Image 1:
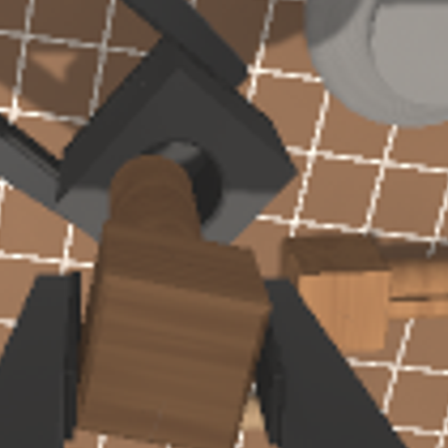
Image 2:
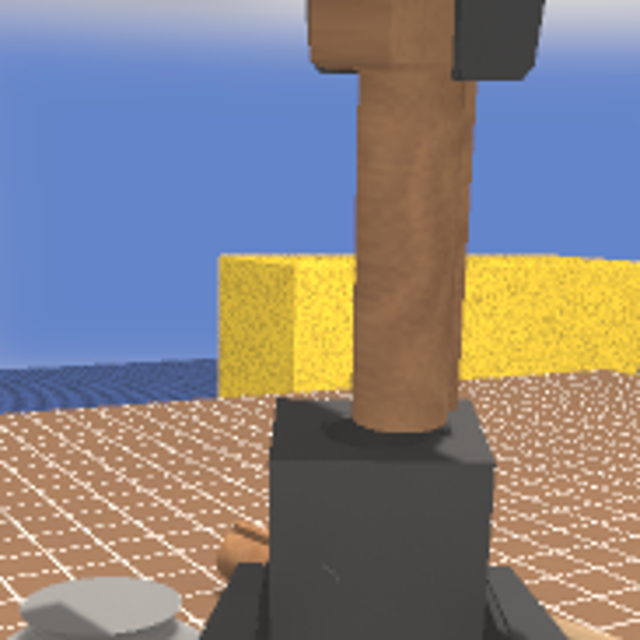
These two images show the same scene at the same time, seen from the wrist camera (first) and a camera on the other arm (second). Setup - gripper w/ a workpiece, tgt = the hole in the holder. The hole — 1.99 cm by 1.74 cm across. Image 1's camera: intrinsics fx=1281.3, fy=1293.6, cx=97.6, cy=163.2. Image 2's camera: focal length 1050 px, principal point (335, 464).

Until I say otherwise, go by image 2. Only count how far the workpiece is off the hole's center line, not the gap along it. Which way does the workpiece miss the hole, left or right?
right
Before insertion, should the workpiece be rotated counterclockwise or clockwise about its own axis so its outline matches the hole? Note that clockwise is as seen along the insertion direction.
Clockwise
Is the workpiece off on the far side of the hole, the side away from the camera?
No
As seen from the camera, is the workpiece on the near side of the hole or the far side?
near
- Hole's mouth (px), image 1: (175, 190)
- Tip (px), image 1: (150, 195)
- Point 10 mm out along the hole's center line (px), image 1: (178, 206)
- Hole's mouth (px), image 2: (377, 427)
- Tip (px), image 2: (399, 416)
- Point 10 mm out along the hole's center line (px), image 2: (379, 369)
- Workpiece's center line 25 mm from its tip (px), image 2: (405, 259)
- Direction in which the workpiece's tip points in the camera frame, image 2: [-0.01, 0.93, 0.37]
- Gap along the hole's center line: 3.3 mm
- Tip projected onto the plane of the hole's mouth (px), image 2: (398, 435)
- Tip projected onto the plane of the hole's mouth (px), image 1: (150, 190)
